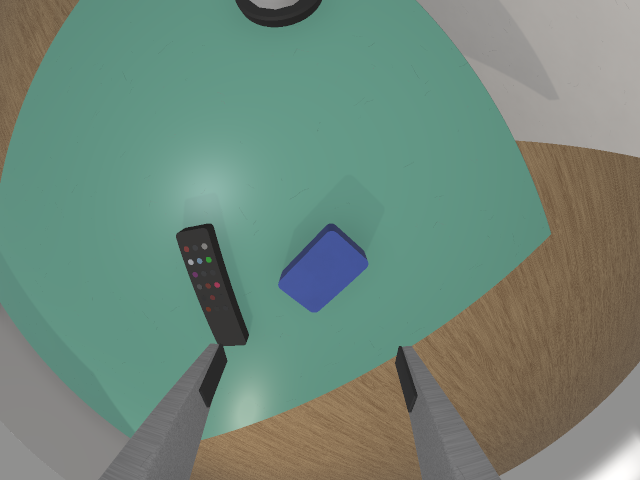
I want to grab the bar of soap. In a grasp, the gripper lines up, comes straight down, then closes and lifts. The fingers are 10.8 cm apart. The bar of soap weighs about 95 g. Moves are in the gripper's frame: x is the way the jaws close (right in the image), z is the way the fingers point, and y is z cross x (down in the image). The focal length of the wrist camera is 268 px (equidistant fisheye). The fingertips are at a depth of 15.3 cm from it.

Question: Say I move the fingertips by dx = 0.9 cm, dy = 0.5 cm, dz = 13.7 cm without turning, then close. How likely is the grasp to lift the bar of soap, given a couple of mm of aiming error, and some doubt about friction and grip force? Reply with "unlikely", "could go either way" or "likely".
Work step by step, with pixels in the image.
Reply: Open fingertips: (273, 267) and (374, 266)
Their height above the table: 1.3 cm
Way in: clear.
The fingers overlap it by 1.2 cm from their tips.
Width at the pads: 8.3 cm
Once gripped, the pads press on it about 15° from head-on.
Weight: about 95 g
Center of mass: (322, 269), 0.3 cm horizontally from the middle of where it's gripped
The pads can hold that.
Answer: likely

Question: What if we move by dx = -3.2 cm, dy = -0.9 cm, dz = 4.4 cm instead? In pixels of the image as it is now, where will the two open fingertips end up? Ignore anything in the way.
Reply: (202, 301) and (342, 305)

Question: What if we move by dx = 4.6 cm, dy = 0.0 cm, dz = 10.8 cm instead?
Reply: (306, 275) and (416, 274)

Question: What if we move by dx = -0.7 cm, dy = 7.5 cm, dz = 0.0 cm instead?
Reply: (238, 414) and (372, 418)

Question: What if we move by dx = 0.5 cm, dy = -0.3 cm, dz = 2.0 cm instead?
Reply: (240, 330) and (397, 331)

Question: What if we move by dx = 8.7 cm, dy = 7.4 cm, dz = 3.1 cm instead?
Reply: (351, 390) and (463, 377)

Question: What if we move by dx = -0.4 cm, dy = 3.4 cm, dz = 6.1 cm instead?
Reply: (248, 333) and (371, 334)

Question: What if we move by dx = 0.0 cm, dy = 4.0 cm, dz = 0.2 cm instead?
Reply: (237, 388) and (387, 391)

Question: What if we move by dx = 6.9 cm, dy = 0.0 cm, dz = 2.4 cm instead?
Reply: (333, 333) and (475, 323)
